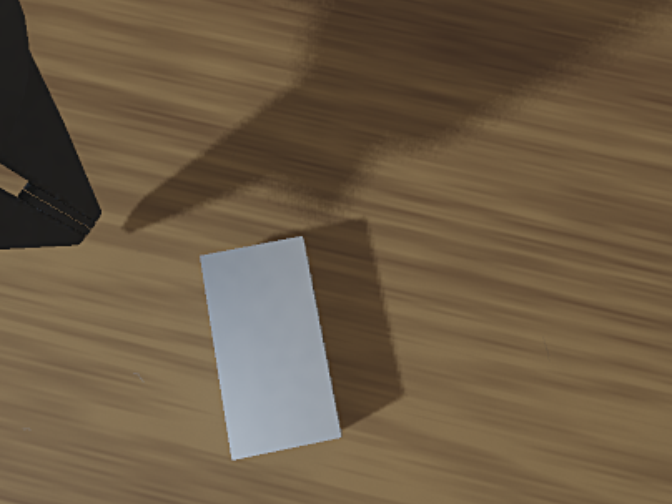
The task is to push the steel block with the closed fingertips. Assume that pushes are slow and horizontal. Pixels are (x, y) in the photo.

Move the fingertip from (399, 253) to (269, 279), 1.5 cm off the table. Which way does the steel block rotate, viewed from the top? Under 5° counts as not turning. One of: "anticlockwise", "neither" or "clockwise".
anticlockwise
